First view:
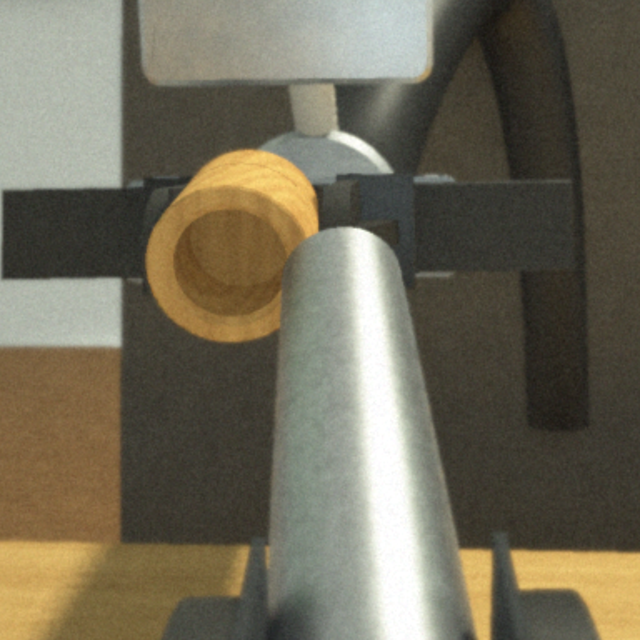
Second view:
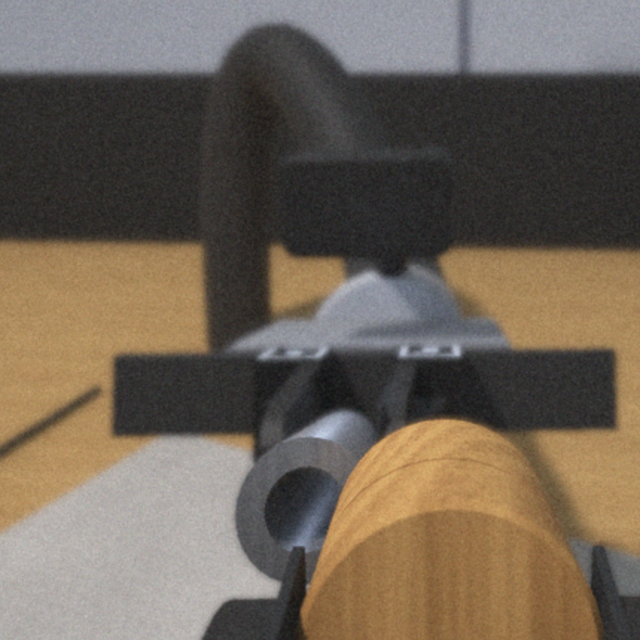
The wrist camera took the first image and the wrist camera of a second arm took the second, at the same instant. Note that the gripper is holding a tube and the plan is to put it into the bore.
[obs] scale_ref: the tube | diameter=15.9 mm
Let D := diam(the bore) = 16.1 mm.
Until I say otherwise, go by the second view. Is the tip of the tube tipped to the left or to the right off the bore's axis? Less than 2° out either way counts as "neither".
neither
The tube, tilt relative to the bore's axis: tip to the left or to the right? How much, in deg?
Right, 1.0°
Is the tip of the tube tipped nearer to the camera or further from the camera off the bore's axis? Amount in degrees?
Nearer, 11.7°
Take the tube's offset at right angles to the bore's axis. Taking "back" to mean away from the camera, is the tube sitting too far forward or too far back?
too far back
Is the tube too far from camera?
Yes
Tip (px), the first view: [341, 279]
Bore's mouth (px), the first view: [229, 266]
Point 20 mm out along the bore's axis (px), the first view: [201, 327]
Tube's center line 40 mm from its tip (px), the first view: [361, 532]
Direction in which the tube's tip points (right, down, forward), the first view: [-0.11, -0.39, 0.92]
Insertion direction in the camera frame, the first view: [-0.05, -0.20, 0.98]
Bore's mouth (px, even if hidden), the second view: [443, 528]
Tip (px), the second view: [305, 509]
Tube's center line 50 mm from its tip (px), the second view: [335, 460]
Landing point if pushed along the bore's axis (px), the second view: [294, 531]
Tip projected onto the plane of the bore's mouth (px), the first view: [342, 263]
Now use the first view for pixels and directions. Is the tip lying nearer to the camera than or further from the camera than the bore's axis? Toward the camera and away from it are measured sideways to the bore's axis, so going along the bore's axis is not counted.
Nearer
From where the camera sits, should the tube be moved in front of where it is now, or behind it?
behind
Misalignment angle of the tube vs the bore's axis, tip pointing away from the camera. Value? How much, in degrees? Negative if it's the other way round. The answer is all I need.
-10.0
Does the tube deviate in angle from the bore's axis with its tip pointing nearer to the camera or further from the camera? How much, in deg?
Nearer, 10.0°
